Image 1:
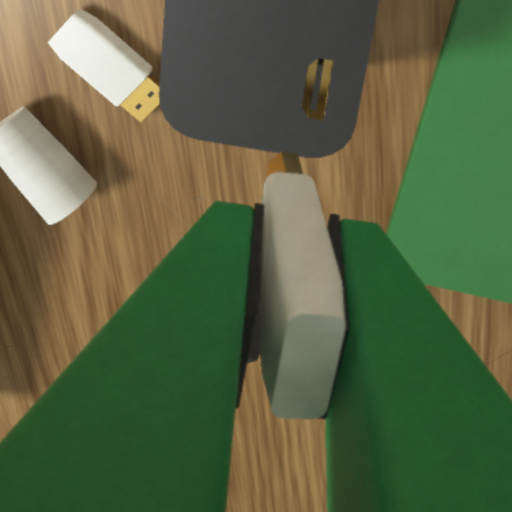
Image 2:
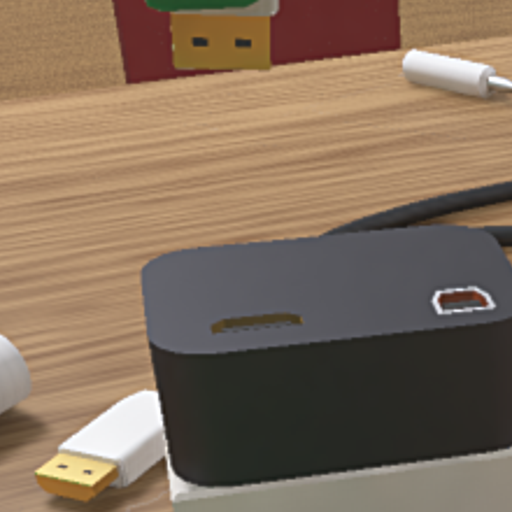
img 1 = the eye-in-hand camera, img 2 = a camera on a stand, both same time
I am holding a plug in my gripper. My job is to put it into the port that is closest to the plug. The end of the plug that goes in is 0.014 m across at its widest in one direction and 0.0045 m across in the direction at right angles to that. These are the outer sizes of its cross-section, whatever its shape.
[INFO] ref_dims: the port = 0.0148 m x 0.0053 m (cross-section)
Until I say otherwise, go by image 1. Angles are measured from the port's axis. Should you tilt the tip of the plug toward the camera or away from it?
toward
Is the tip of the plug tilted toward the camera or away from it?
away
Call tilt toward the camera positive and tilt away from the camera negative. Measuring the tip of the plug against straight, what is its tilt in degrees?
-5°
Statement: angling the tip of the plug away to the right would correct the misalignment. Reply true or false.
true
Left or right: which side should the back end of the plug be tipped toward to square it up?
Left
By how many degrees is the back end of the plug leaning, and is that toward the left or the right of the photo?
11°, toward the right.
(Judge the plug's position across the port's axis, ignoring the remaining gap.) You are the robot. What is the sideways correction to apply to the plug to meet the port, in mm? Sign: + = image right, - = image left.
+4.0 mm
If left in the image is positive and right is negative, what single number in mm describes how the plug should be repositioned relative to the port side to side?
-4.0 mm
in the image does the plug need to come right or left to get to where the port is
right
